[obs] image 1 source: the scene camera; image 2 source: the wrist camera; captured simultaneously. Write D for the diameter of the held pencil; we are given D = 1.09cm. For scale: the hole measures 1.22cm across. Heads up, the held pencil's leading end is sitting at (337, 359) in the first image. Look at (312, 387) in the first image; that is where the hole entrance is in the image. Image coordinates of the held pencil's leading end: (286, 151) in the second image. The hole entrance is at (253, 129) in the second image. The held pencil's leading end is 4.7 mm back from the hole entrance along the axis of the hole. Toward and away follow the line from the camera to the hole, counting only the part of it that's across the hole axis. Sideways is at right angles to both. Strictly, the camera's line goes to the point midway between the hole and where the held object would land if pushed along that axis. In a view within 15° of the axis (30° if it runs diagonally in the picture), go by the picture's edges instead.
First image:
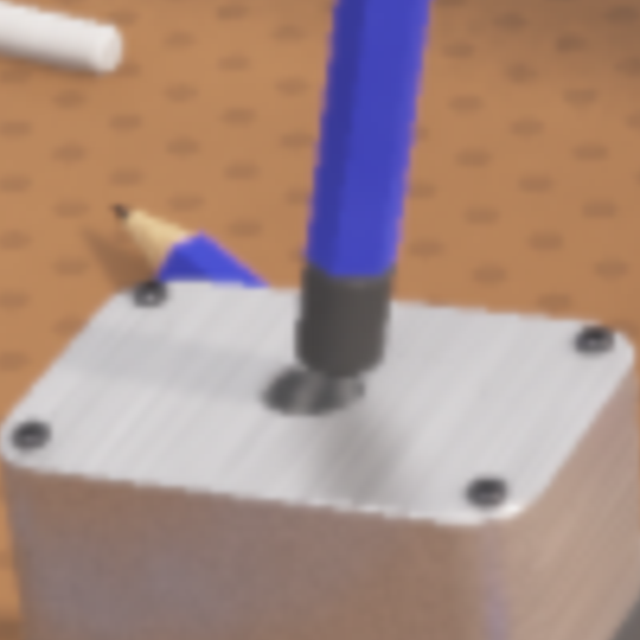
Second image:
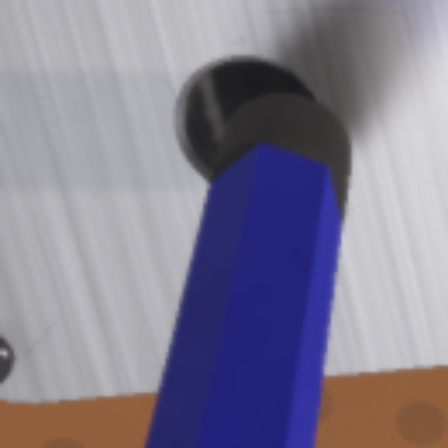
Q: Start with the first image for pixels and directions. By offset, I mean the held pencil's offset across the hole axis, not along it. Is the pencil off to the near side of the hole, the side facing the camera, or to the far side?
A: near
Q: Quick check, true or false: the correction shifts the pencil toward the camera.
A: False
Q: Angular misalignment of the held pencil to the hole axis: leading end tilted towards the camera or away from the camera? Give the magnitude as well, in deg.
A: Away, 1°
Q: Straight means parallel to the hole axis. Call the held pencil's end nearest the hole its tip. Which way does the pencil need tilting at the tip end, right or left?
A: Right
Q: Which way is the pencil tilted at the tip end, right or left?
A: Left
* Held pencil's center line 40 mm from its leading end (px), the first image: (375, 57)
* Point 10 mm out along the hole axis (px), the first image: (305, 315)
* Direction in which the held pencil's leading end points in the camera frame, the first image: [-0.01, 0.80, 0.60]
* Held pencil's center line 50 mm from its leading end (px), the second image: (244, 377)
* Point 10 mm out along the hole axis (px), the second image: (225, 176)
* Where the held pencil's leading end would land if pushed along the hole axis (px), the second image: (298, 129)
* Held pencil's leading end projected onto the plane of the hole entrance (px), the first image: (341, 393)
